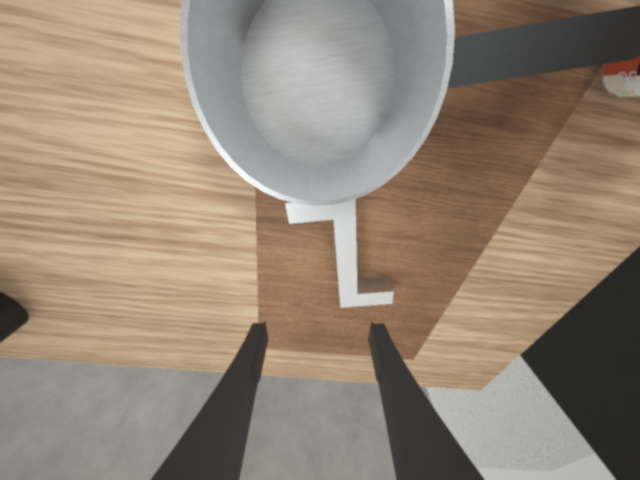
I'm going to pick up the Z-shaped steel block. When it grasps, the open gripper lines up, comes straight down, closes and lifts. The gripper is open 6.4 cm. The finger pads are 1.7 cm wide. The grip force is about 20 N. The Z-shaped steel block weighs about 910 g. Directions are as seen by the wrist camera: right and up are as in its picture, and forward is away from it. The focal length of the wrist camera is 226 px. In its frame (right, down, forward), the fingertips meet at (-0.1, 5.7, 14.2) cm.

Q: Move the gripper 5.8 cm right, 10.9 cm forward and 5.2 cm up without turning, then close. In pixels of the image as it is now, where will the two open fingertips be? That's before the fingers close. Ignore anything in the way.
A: (342, 243) and (400, 243)

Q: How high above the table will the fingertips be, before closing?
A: 0.6 cm

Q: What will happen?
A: A finger hits the Z-shaped steel block on the way in.
